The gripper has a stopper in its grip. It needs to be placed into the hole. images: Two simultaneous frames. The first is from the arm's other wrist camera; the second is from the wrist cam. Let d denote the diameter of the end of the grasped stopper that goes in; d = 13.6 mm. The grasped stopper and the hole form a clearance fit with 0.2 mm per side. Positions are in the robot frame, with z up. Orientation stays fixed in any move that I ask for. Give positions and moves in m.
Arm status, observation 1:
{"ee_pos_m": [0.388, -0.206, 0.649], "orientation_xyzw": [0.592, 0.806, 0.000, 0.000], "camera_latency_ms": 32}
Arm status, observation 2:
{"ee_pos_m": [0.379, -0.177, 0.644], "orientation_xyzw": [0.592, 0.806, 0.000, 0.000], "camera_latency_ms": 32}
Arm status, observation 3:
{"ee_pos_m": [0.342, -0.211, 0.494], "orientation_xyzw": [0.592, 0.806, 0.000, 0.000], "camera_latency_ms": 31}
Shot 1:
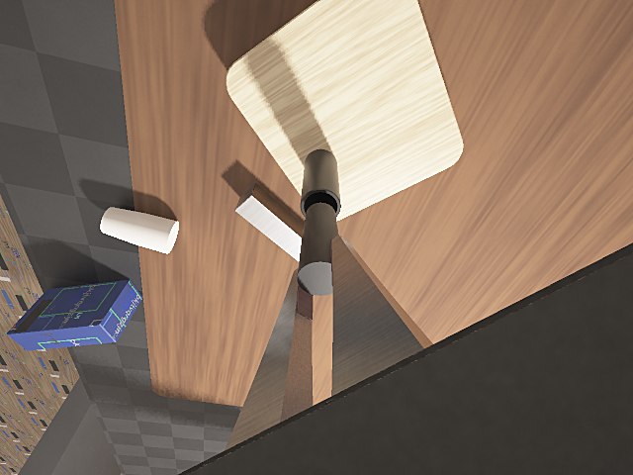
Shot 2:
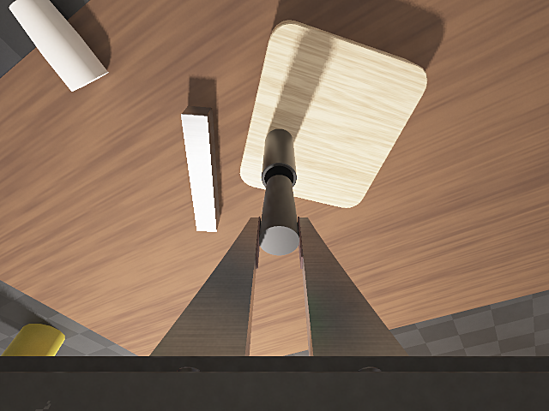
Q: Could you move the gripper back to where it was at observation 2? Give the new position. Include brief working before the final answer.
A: Now at [0.342, -0.211, 0.494]
Move by [0.037, 0.034, 0.150]
x: 0.342 + 0.037 = 0.379
y: -0.211 + 0.034 = -0.177
z: 0.494 + 0.150 = 0.644
Answer: [0.379, -0.177, 0.644]
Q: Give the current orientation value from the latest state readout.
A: [0.592, 0.806, 0.000, 0.000]
